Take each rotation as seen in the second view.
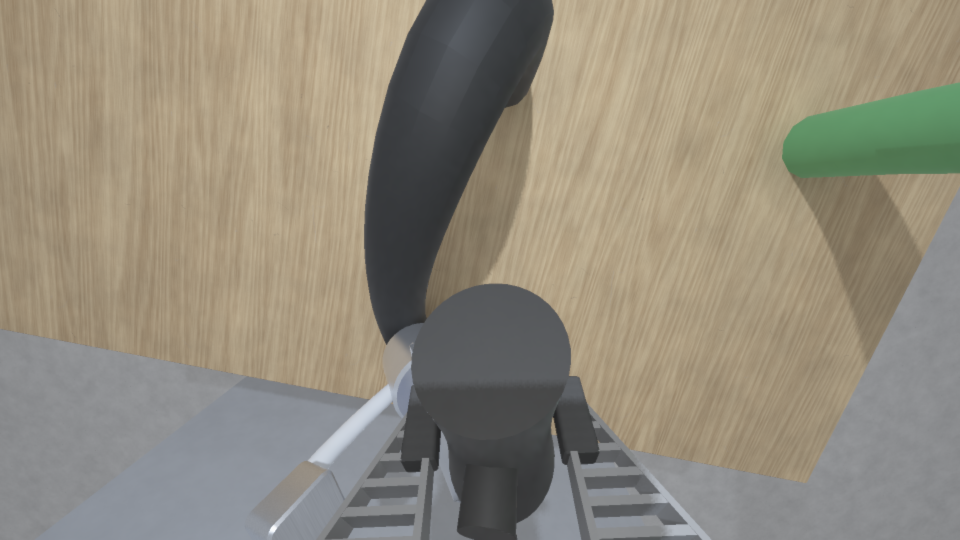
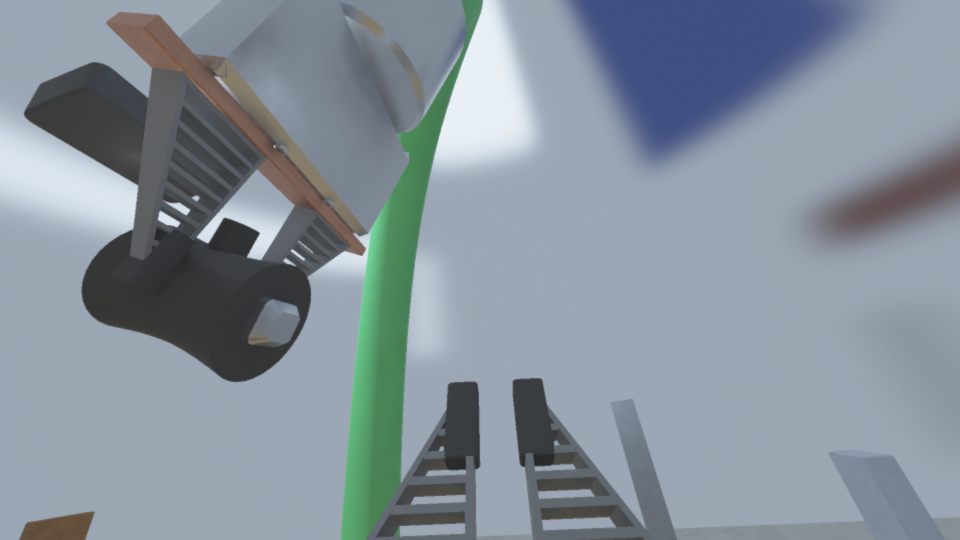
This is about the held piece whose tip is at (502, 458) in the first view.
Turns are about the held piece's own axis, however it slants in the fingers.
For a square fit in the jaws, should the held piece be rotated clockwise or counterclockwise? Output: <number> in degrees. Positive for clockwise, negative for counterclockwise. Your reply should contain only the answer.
8
